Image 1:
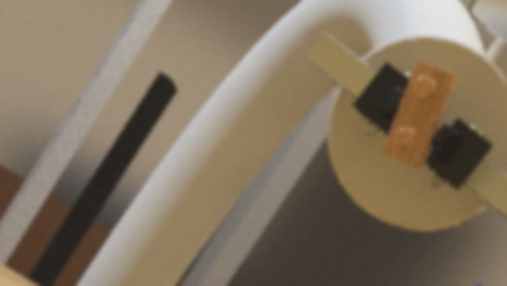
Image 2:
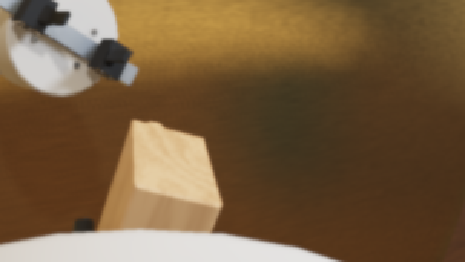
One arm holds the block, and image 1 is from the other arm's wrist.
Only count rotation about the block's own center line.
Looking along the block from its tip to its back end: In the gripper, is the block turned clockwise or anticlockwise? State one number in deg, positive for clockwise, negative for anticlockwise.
-16.7

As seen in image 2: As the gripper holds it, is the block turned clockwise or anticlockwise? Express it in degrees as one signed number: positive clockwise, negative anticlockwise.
16.7

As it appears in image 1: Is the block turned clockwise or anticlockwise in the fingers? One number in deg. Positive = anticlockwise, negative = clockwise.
16.7
